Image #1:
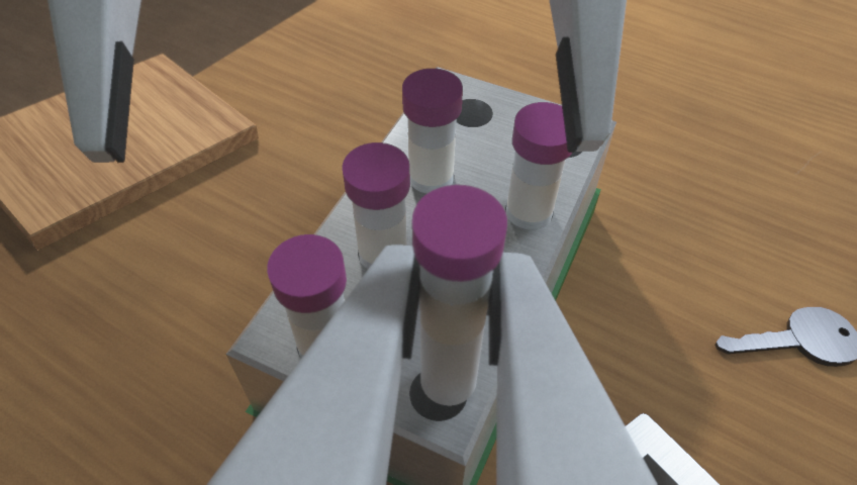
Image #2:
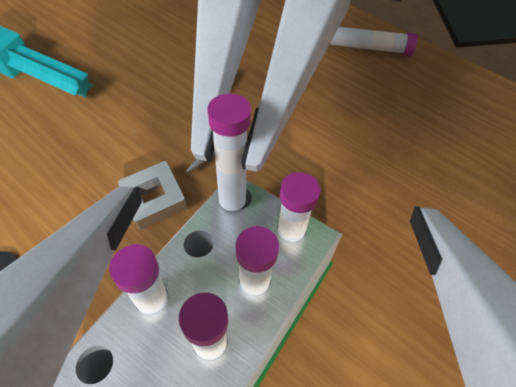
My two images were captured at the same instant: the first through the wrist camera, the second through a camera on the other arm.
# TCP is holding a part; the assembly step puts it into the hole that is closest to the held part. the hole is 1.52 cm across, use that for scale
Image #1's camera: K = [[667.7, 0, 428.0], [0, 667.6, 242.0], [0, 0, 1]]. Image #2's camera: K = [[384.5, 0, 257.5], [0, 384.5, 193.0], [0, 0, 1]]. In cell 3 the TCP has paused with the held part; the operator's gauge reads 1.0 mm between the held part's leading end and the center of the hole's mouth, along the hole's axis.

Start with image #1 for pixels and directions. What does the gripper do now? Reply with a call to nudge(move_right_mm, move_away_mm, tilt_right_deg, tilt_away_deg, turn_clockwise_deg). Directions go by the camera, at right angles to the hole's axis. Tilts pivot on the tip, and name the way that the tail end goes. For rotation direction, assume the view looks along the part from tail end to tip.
nudge(-2.4, -3.2, 0, 0, 0)
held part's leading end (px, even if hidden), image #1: [448, 380]
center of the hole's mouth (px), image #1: [438, 393]
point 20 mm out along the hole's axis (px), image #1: [440, 357]
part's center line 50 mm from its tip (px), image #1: [456, 272]
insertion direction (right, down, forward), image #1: [-0.01, 0.61, 0.80]
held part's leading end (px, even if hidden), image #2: [232, 200]
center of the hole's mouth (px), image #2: [238, 197]
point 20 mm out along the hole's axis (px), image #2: [238, 175]
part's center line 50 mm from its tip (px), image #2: [230, 137]
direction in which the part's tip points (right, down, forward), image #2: [-0.03, 0.57, 0.82]
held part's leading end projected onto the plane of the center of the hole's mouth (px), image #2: [232, 201]
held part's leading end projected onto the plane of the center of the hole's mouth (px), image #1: [448, 382]
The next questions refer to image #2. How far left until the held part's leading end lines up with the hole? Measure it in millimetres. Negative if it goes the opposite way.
-3.2
